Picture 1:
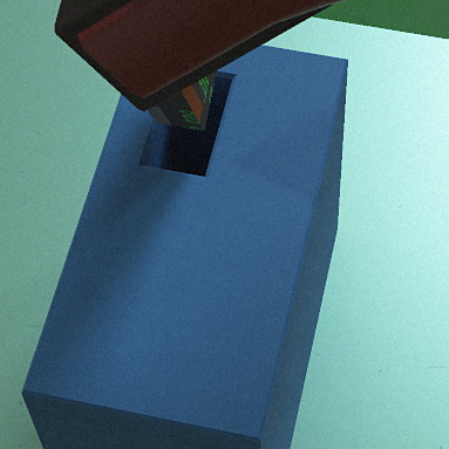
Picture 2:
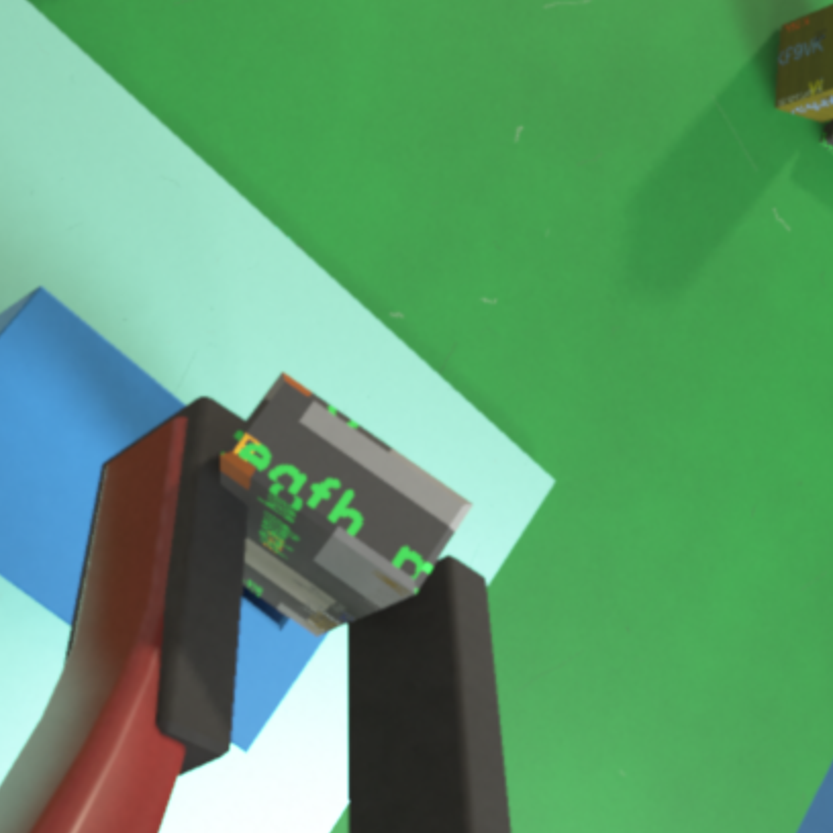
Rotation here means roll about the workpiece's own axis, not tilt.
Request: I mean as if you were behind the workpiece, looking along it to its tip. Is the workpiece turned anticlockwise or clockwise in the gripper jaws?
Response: Clockwise
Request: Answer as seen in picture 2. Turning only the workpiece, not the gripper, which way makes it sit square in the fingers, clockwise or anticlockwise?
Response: Anticlockwise
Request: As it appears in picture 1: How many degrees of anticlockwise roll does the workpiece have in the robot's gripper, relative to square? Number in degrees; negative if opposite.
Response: -10
